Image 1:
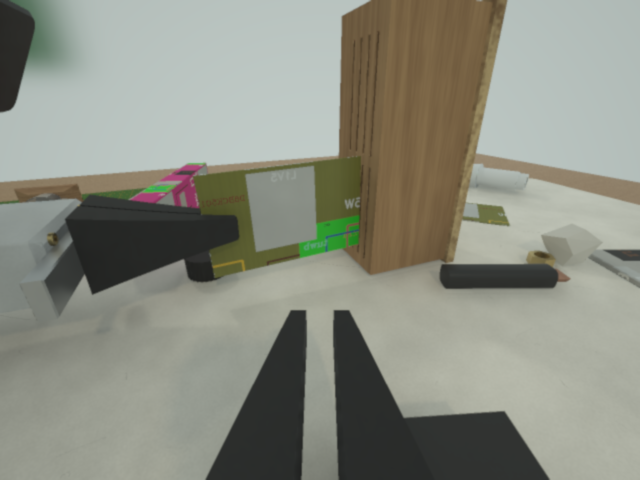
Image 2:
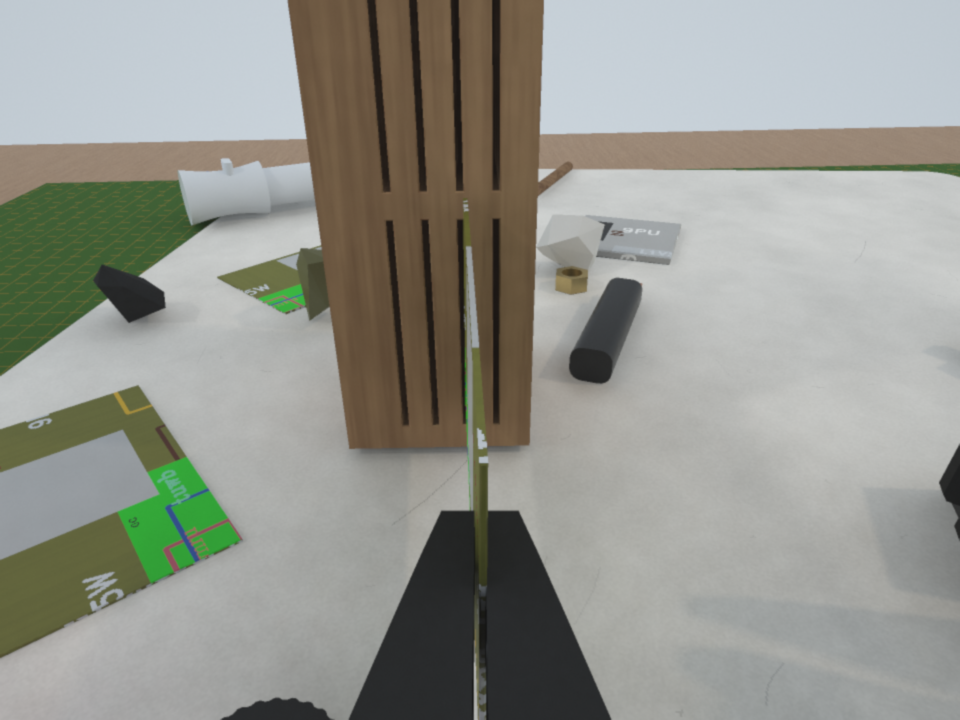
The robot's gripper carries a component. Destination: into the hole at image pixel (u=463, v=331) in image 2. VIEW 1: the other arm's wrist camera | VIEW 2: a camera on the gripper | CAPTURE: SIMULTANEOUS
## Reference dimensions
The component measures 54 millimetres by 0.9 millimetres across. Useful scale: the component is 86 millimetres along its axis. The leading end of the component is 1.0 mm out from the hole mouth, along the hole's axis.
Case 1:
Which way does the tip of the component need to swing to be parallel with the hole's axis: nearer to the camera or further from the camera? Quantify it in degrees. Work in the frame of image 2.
2° further
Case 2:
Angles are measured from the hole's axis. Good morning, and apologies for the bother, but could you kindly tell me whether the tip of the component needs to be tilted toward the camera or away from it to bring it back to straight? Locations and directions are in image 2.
Away
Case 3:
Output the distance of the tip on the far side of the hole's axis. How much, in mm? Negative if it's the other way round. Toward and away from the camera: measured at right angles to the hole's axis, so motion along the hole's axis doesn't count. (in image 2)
-5.8
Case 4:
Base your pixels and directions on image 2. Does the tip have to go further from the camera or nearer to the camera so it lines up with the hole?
further
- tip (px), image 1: (359, 203)
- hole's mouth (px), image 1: (359, 211)
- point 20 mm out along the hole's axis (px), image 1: (328, 216)
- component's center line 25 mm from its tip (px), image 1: (320, 210)
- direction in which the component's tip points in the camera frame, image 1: [0.92, -0.20, 0.34]
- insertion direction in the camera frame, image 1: [0.93, -0.16, 0.33]
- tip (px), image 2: (466, 311)
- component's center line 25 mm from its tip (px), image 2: (469, 367)
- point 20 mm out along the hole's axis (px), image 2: (462, 374)
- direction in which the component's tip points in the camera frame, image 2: [-0.04, -0.52, 0.85]
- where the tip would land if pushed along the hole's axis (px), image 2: (466, 309)
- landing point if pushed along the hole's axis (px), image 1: (360, 202)
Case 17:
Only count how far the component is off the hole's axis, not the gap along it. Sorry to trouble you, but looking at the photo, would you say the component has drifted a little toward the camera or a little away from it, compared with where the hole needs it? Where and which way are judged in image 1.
toward
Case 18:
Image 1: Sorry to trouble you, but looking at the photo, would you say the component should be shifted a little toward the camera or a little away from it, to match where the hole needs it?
away
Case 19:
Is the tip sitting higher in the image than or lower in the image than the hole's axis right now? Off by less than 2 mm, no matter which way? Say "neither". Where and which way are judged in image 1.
higher
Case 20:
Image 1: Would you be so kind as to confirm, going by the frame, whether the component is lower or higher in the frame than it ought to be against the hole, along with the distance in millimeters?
Higher, 5.1 mm
